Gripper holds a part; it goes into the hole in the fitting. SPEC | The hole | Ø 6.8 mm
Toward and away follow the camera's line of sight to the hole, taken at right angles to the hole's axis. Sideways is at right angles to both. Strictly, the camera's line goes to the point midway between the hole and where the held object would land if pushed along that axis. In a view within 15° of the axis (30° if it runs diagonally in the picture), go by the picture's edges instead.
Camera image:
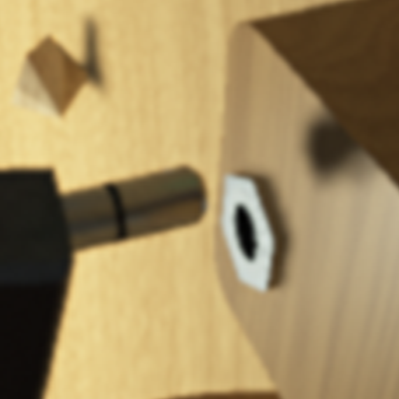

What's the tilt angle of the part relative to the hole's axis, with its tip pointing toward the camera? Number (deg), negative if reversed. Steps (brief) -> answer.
If it were straight, the part would be seen about 71° from end-on
It's seen about 71° from end-on
Its tail end leans 71 - 71 = 0°
Final answer: 0
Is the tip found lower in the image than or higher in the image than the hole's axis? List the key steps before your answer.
Tip at [200, 191], hole at [245, 232]
Gap along the axis ≈ 7.2 mm
Pushed straight in, it lands at [264, 176]
Its miss has a component of 49.6 px up in the image
Scale that way ≈ 9.25 px/mm
Offset = 49.6 / 9.25 = 5.4 mm
Final answer: Higher
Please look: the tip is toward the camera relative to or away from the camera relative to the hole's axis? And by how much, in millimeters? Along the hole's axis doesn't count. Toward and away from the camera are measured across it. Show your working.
Tip at [200, 191], hole at [245, 232]
Gap along the axis ≈ 7.2 mm
Pushed straight in, it lands at [264, 176]
Its miss has a component of 30.1 px toward the camera
Scale that way ≈ 3.44 px/mm
Offset = 30.1 / 3.44 = 8.8 mm
Final answer: 8.8 mm toward
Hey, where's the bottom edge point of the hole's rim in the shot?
[251, 262]
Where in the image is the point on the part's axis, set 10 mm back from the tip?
[106, 214]
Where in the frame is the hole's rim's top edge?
[239, 202]
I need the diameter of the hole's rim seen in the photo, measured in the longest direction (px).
61
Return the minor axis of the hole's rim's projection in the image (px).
22
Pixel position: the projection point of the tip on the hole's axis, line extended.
[185, 247]
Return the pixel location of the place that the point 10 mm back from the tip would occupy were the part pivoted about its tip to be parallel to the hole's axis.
[106, 213]
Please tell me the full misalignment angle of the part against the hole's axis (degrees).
1
